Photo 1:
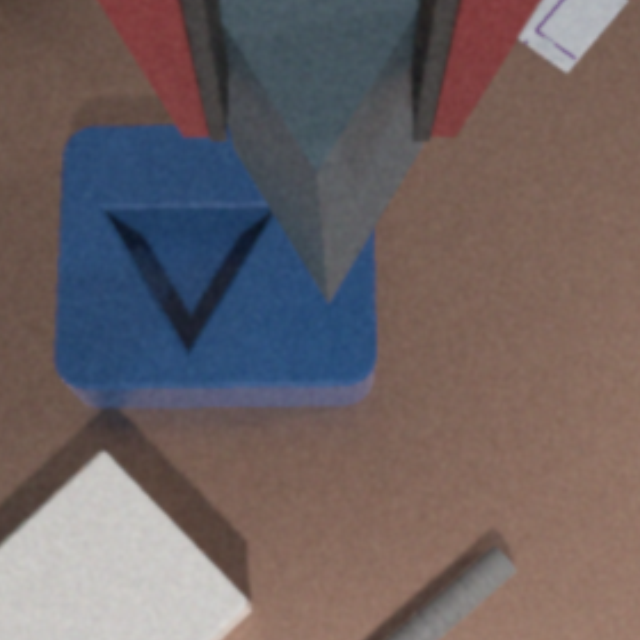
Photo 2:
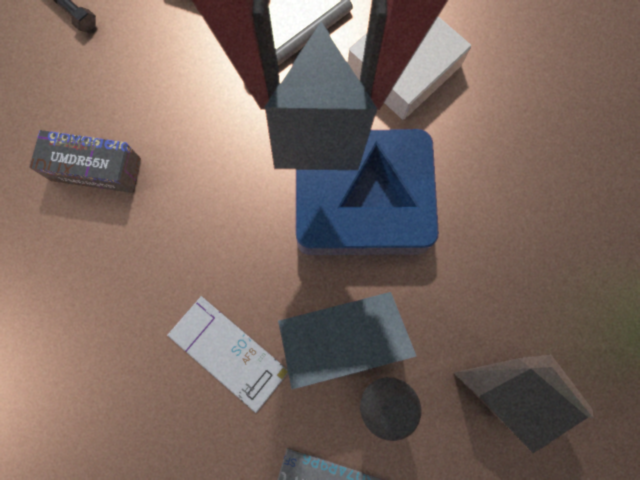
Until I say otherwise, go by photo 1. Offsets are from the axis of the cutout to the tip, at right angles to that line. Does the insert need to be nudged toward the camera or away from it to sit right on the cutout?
Away from it

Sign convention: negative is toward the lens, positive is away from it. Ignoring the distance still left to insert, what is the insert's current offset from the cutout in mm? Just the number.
-7.9

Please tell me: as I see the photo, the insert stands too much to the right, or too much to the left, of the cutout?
Too much to the right

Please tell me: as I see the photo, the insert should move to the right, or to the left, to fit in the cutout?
To the left
